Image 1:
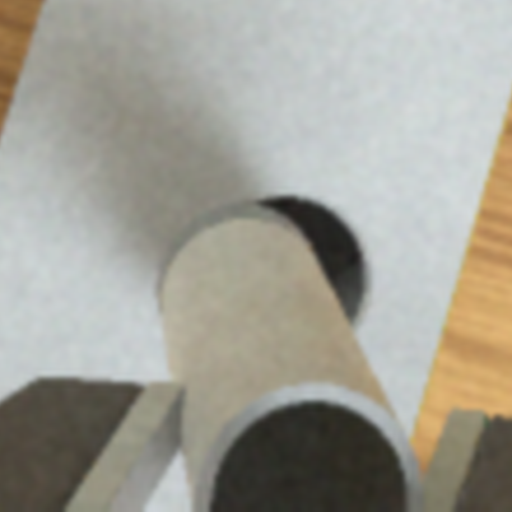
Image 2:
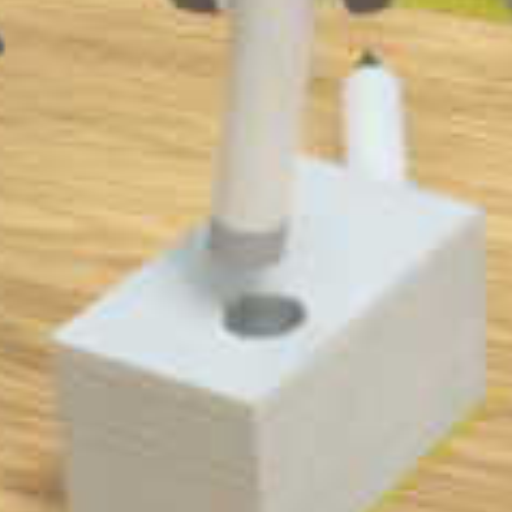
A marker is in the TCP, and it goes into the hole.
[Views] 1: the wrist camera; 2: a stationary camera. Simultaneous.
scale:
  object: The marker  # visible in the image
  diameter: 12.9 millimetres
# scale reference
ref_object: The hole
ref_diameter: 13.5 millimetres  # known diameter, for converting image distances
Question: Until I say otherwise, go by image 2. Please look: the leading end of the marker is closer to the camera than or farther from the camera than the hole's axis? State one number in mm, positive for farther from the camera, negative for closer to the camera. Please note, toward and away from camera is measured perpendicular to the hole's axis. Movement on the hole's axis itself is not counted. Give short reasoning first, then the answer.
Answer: Leading end at [245, 252], hole at [264, 313]
Gap along the axis ≈ 10.8 mm
Pushed straight in, it lands at [249, 306]
Its miss has a component of 8.6 px farther from the camera
Scale that way ≈ 3.31 px/mm
Offset = 8.6 / 3.31 = 2.6 mm
Answer: +2.6

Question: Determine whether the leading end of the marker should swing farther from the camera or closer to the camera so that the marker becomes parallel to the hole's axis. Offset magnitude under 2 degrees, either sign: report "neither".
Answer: closer

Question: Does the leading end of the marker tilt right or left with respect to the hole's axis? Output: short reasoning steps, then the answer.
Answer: Leading end at [245, 252]
30 mm back along its center line: [263, 101]
If it were straight, that would be at [234, 96]
The difference has a component of 28.2 px right
At about 6.35 px/mm, that's 28.2 / 6.35 = 4.4 mm
Its rear end leans asin(4.4 / 30) = 8° that way, so its leading end points left
Answer: left
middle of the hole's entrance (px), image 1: [285, 279]
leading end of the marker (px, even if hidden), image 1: [236, 284]
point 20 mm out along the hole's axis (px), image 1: [264, 328]
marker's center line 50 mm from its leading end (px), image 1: [287, 436]
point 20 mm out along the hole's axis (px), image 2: [257, 212]
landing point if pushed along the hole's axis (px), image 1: [249, 259]

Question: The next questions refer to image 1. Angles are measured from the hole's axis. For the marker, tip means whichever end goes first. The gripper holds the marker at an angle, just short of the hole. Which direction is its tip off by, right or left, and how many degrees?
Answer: Left, 9 degrees

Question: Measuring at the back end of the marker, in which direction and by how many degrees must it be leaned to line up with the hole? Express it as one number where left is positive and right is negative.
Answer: +9°
